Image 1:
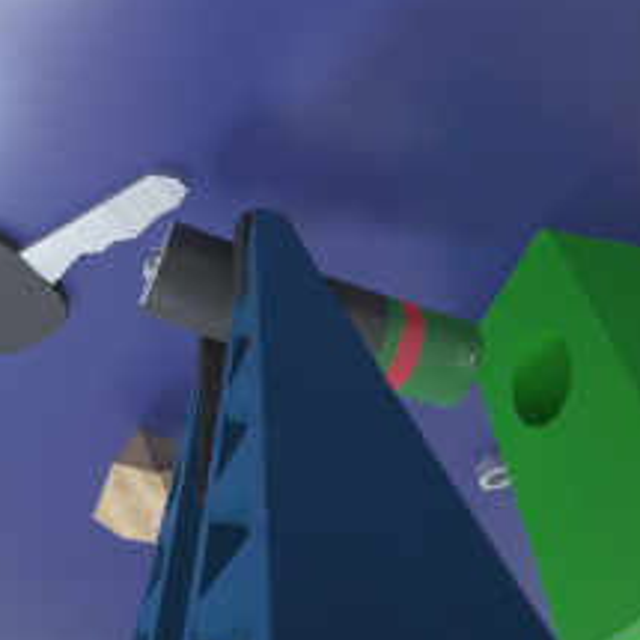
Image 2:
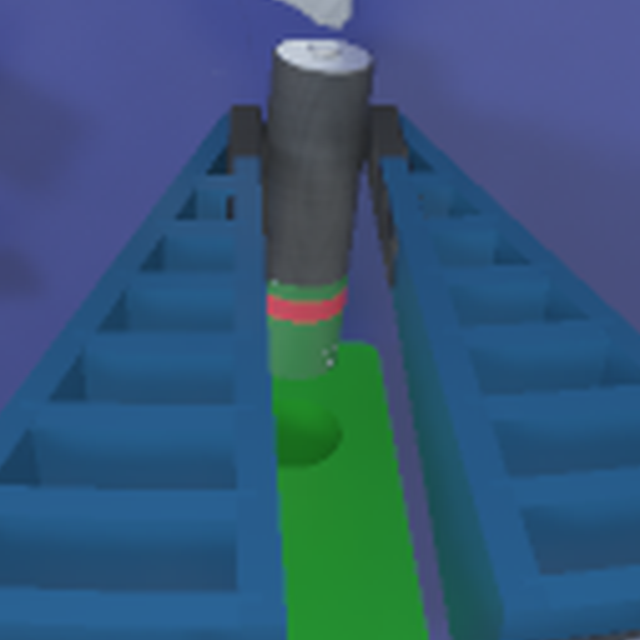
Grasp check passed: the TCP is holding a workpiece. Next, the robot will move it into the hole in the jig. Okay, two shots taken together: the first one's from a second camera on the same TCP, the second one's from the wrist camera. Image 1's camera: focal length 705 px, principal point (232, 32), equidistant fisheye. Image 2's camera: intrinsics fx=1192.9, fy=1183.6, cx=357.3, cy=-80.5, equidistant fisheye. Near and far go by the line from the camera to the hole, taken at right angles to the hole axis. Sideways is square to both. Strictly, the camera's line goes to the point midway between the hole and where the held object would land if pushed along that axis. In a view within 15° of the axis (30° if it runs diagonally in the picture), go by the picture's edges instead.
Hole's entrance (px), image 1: (540, 378)
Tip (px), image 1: (459, 364)
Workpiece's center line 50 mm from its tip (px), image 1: (155, 264)
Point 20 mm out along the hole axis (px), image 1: (436, 369)
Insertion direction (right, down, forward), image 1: [0.96, 0.26, 0.10]
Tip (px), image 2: (290, 355)
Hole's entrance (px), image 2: (289, 432)
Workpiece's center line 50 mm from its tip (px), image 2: (324, 54)
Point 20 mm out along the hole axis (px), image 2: (291, 339)
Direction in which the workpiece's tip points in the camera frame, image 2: [-0.11, 0.97, 0.21]
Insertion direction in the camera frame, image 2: [-0.04, 0.94, 0.33]
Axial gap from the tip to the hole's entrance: 15 mm
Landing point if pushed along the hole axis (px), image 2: (289, 426)
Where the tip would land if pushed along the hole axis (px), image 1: (537, 371)

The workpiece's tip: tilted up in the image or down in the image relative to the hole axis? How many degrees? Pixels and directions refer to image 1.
Down, 8°

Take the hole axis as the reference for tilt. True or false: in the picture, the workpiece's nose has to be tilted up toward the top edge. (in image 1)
True
